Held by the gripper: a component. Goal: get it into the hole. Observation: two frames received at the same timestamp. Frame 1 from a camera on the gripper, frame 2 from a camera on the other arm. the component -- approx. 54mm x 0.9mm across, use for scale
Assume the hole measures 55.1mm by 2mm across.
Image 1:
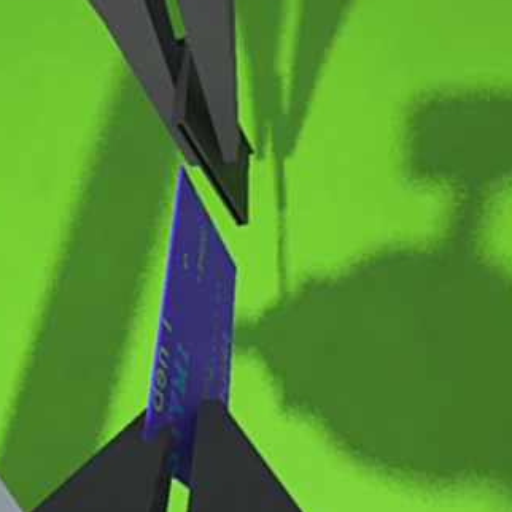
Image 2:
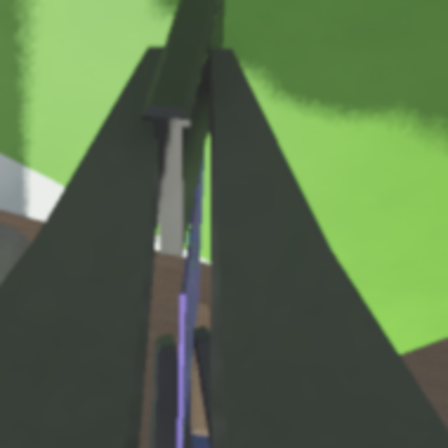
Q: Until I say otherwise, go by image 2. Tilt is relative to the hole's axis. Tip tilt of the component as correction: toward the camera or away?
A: As correction, the tip should be tilted 3° toward the camera.
